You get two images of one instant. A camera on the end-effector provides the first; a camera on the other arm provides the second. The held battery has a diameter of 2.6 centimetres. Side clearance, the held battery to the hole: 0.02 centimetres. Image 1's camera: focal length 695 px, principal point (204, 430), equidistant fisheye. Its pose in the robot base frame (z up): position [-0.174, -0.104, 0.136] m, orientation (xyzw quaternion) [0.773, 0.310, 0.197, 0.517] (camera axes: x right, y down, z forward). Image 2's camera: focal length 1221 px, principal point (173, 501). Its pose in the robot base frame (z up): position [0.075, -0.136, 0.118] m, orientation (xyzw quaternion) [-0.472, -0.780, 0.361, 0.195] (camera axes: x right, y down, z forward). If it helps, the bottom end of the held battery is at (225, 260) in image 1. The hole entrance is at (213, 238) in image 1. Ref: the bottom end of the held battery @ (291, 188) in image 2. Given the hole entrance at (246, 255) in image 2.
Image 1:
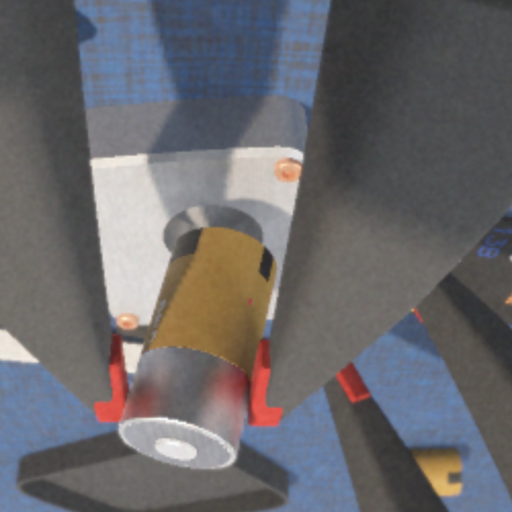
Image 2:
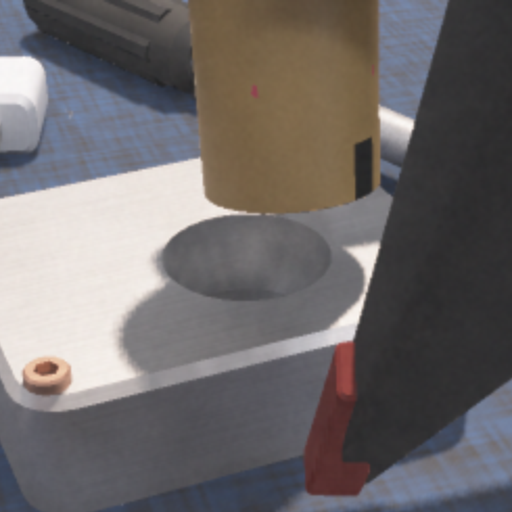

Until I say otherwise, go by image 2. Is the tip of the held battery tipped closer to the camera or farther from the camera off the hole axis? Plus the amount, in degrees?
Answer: 11.1 degrees closer
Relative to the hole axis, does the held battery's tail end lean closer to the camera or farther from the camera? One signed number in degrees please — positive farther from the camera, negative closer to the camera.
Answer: 11.1
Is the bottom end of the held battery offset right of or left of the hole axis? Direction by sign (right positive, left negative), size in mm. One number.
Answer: 6.7
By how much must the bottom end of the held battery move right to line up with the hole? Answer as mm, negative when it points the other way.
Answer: -6.7
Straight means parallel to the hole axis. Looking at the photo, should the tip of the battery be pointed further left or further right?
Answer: It should be pointed further left.
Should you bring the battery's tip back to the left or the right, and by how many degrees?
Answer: The left, 4.0°
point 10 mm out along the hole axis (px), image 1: (212, 268)
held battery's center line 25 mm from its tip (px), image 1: (202, 346)
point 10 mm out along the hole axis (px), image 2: (246, 196)
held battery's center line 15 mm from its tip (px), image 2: (286, 83)
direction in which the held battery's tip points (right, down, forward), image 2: [0.09, 0.86, 0.50]
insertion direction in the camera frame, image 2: [0.04, 0.75, 0.66]
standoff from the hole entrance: 11.8 mm
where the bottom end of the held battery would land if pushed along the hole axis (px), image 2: (289, 258)
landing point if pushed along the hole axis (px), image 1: (225, 223)
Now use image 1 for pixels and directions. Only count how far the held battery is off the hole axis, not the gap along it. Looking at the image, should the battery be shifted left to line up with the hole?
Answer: Yes
